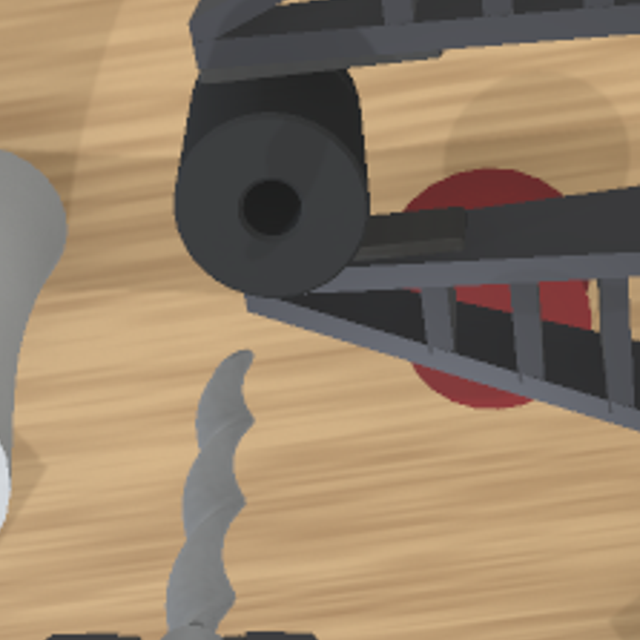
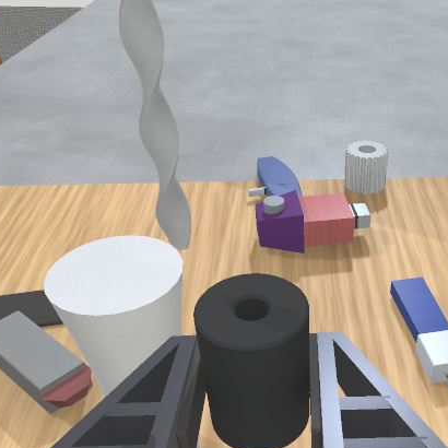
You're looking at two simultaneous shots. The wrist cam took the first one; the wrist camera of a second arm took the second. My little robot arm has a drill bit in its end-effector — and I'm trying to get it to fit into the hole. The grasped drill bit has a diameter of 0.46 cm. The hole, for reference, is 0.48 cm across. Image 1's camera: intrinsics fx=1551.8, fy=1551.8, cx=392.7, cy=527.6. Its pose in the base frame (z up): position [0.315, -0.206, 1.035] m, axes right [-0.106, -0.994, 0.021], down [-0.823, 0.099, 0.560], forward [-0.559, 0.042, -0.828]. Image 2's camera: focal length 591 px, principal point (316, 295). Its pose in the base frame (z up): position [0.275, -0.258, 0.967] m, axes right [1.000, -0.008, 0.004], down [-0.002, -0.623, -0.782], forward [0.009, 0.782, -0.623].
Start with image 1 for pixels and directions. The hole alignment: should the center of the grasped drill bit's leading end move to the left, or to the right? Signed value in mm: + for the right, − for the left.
2.5
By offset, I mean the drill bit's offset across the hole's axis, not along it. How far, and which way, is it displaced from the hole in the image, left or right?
2.5 mm left
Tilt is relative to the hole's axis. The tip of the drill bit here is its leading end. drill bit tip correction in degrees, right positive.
-2
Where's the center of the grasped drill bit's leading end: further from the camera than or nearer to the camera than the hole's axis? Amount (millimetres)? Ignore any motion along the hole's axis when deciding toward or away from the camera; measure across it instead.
further, 10.7 mm
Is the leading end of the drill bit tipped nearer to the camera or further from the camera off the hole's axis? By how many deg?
nearer, 1 deg
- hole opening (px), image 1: (272, 210)
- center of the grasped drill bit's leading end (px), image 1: (232, 368)
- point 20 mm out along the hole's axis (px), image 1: (268, 317)
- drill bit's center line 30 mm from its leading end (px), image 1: (202, 586)
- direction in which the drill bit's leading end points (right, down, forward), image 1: [-0.02, -0.56, 0.83]
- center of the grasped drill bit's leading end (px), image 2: (178, 242)
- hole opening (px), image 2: (251, 307)
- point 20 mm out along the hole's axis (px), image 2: (240, 180)
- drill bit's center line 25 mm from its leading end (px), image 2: (145, 53)
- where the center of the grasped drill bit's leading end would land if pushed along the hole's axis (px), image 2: (186, 286)
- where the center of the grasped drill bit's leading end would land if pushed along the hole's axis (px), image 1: (235, 325)
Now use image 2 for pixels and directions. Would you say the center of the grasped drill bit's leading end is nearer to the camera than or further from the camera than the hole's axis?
further
